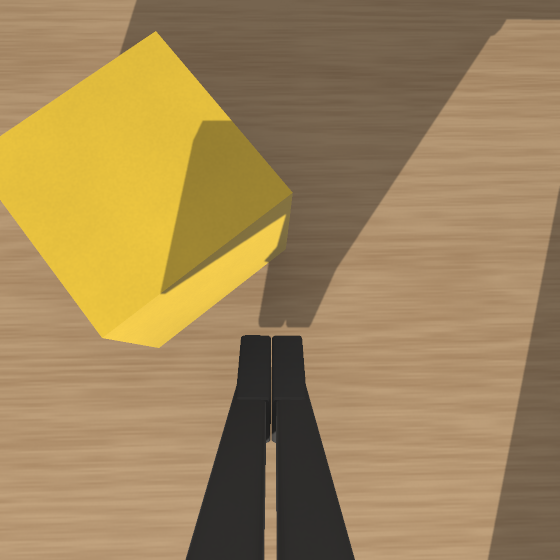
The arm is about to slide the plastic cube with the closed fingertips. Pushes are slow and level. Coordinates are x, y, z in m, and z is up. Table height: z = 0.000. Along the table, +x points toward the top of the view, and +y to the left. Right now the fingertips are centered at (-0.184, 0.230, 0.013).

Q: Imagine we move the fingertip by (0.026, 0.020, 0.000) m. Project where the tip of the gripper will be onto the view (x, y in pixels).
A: (207, 273)

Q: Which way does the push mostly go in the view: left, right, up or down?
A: up

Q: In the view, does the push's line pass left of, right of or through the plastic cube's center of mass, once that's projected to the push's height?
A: Through it

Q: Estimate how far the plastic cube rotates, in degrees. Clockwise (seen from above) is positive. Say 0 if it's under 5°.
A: 0
